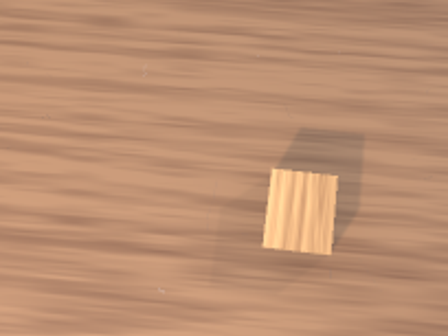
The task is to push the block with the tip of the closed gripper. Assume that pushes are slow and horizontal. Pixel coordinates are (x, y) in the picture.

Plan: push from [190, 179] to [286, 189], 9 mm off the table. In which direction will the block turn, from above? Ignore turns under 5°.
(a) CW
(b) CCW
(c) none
a
